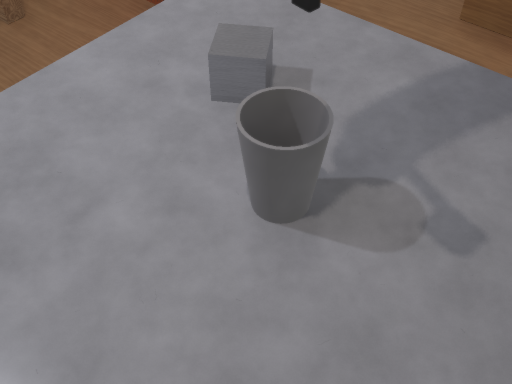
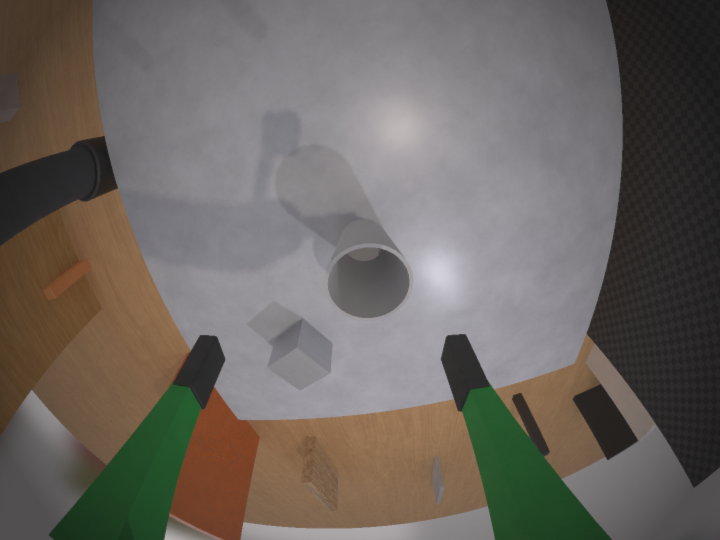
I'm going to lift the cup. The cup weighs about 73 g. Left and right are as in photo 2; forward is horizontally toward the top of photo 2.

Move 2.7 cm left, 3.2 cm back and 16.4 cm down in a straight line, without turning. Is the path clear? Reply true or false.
true
